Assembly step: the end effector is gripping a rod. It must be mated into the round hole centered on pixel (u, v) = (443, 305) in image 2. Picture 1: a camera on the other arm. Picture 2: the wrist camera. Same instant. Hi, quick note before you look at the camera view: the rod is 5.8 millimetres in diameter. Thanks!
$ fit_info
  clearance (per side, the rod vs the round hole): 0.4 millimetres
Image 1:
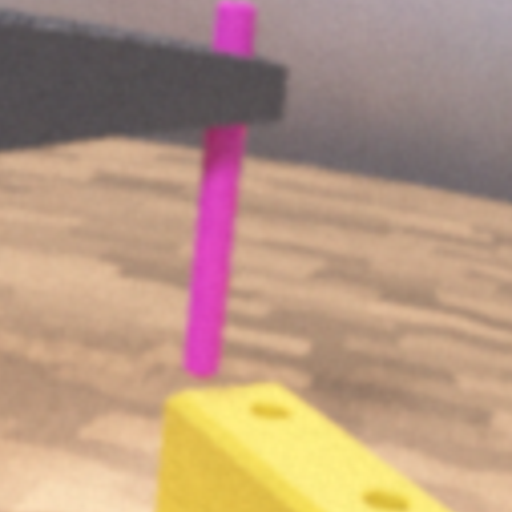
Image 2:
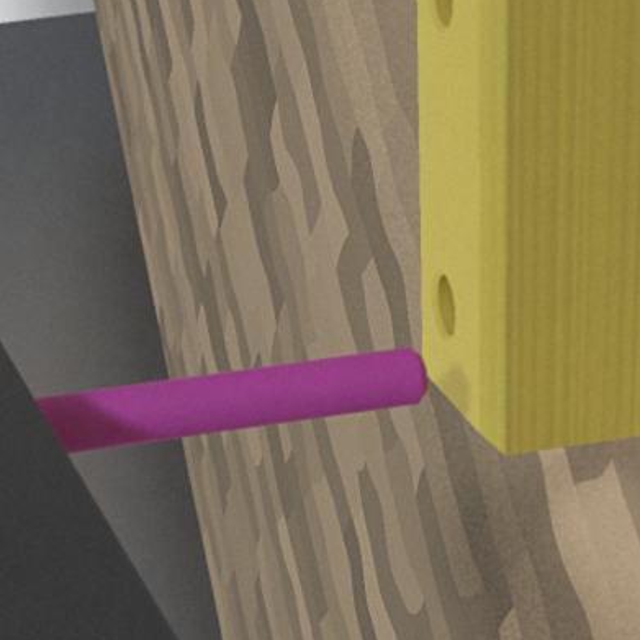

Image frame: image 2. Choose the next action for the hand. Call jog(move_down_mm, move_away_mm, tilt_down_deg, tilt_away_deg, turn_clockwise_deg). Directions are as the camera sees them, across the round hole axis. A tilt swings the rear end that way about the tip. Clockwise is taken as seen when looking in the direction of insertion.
jog(-6.7, 10.4, 0, 0, 0)
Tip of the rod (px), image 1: (200, 373)
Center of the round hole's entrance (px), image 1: (270, 410)
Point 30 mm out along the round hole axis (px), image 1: (293, 227)
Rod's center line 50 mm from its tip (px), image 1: (233, 48)
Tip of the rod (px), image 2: (421, 374)
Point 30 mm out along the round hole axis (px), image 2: (163, 343)
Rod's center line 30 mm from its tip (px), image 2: (122, 416)
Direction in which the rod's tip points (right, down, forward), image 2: [0.99, -0.14, 0.08]
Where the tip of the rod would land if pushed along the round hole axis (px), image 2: (484, 365)
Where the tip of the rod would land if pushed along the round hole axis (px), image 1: (196, 411)
